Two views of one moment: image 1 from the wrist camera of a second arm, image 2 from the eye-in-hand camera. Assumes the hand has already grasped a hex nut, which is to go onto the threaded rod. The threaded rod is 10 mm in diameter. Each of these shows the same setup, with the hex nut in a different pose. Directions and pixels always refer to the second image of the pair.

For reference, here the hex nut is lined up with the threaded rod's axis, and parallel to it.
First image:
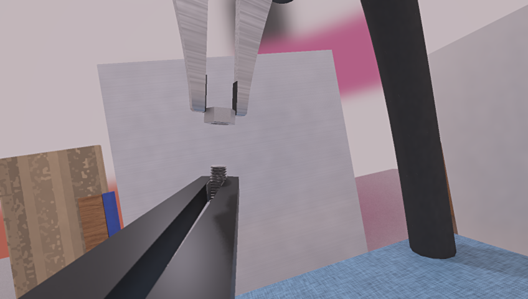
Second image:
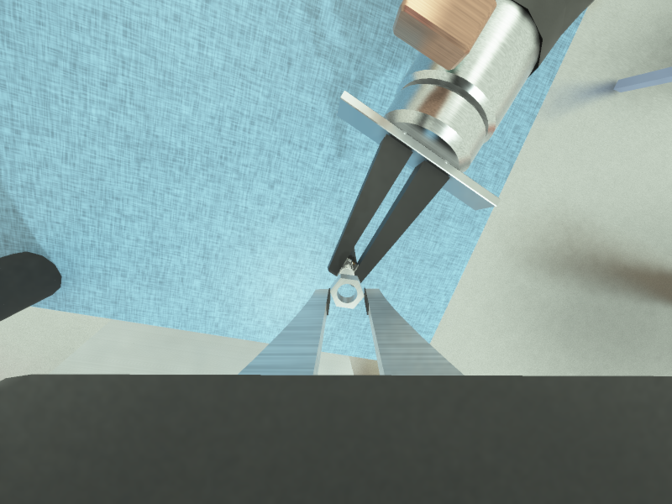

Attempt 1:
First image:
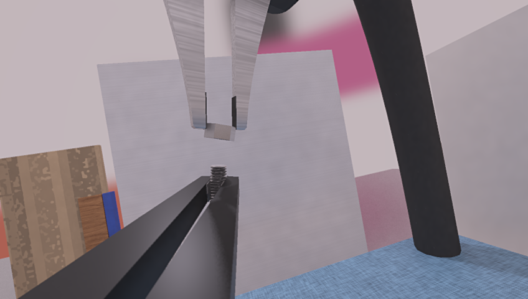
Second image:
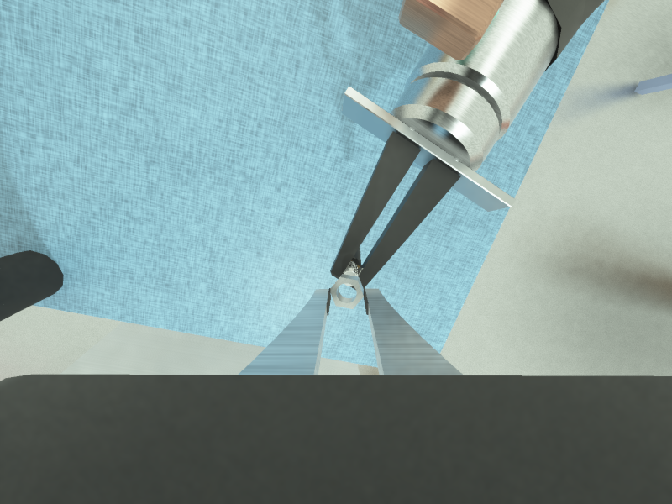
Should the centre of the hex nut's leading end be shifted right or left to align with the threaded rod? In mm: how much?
0.3 mm right
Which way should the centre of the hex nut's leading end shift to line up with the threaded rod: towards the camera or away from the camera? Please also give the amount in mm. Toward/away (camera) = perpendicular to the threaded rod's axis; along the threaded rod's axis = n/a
1.4 mm towards
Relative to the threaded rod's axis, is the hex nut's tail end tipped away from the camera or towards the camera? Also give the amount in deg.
3° towards
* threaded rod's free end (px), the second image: (349, 278)
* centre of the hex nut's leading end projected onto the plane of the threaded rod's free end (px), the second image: (349, 280)
